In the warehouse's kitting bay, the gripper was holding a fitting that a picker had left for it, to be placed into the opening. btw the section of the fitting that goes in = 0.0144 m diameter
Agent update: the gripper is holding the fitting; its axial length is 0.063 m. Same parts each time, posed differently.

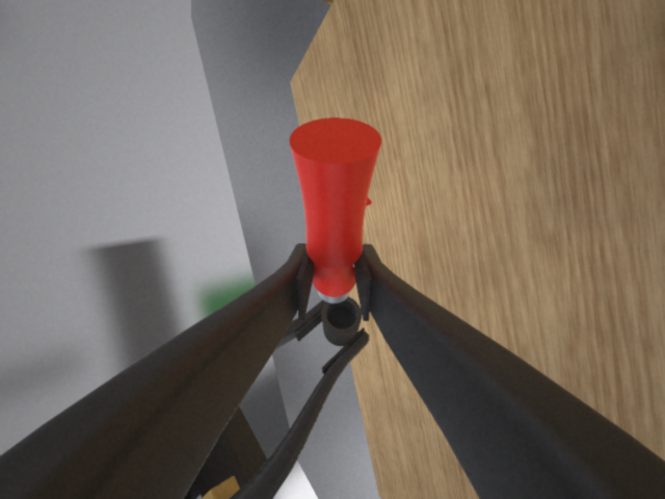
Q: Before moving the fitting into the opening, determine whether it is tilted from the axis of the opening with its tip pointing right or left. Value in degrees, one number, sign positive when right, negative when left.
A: -0.3
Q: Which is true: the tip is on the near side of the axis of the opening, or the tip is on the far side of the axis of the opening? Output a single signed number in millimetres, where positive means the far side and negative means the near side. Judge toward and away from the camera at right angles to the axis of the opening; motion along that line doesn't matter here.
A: 1.4
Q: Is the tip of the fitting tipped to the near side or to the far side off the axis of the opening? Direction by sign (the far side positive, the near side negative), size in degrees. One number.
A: -0.1
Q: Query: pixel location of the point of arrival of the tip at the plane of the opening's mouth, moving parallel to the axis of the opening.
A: (334, 310)

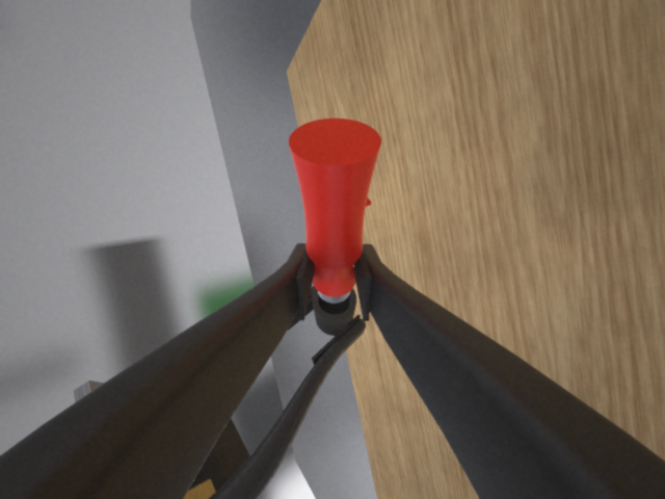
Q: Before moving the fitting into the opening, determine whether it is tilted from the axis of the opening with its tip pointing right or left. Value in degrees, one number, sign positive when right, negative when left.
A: 0.1
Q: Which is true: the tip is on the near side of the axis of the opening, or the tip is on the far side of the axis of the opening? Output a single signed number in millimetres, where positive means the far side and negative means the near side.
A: 0.0
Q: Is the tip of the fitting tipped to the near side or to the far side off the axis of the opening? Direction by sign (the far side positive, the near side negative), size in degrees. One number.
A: 0.4
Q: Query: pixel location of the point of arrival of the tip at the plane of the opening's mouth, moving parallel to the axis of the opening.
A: (334, 298)

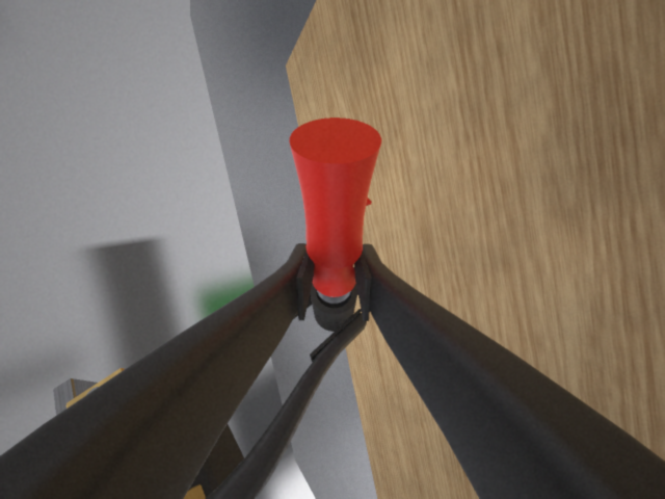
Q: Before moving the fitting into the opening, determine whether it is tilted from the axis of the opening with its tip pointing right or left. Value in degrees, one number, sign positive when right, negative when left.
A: 0.0
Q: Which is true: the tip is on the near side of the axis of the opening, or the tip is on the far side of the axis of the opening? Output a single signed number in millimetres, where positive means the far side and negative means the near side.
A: 0.0
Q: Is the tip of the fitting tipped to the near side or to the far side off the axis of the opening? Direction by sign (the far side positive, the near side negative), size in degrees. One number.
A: 0.0
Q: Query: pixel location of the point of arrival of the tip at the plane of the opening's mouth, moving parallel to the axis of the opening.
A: (334, 291)

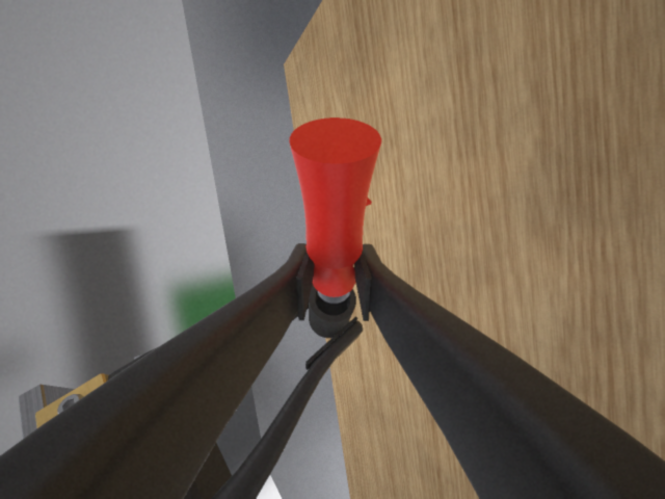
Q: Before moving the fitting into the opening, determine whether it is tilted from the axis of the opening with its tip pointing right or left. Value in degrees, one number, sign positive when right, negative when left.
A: 5.2
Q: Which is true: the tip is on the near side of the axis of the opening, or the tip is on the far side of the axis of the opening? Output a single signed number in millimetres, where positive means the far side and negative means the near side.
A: 2.5
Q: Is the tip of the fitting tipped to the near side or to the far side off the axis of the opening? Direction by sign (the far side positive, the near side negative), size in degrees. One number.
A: 1.5
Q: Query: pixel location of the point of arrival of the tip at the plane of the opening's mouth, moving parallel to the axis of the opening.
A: (333, 292)

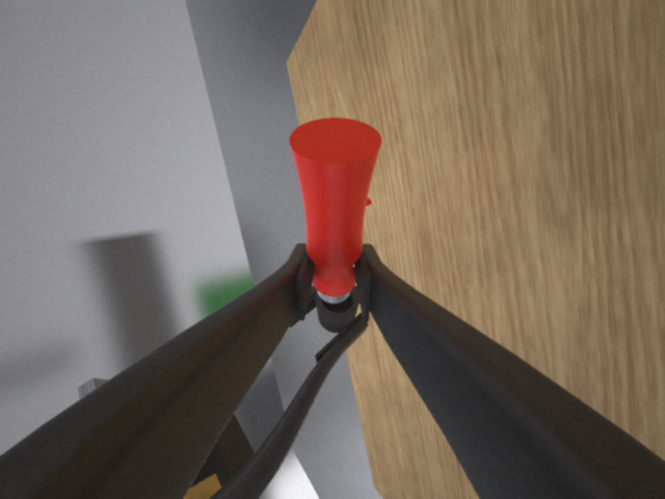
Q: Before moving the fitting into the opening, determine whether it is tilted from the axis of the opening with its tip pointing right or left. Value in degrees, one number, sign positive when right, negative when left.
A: 0.6
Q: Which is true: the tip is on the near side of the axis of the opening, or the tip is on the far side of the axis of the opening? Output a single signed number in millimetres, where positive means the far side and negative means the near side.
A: -0.7
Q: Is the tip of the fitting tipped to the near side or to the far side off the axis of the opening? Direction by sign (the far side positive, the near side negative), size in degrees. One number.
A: -1.3
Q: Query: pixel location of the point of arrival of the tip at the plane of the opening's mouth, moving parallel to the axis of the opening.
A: (333, 297)
